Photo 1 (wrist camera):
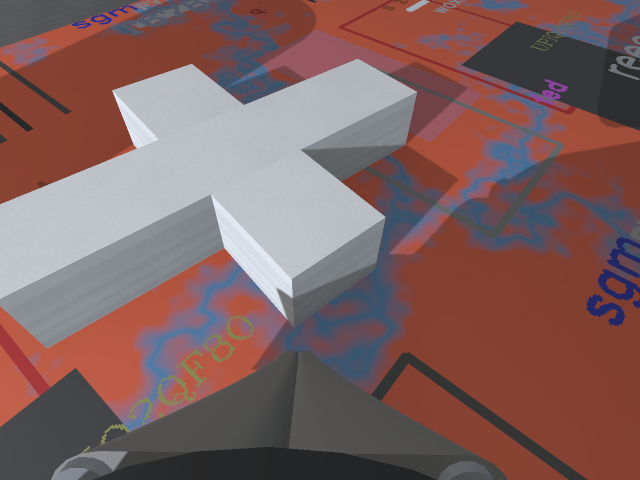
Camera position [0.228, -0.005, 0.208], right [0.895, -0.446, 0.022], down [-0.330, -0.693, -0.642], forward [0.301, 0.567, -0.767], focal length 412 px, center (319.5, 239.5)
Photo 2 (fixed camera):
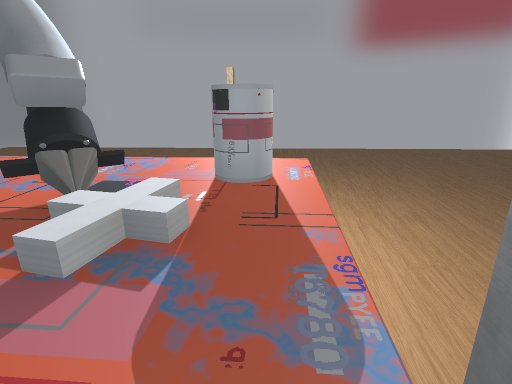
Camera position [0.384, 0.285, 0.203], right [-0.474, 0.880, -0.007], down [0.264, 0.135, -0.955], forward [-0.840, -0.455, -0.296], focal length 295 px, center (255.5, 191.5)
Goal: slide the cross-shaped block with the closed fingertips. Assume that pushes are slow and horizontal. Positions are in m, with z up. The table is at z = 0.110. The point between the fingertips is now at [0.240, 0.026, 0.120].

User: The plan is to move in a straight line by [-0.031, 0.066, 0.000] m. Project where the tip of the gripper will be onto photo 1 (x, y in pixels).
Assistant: [101, 224]

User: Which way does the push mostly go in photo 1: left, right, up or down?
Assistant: left

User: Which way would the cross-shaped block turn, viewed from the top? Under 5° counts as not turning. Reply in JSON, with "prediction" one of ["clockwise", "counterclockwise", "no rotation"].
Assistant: {"prediction": "clockwise"}

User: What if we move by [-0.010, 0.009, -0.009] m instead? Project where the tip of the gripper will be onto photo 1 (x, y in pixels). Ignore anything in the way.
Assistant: [244, 380]

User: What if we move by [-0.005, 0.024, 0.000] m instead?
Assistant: [239, 301]
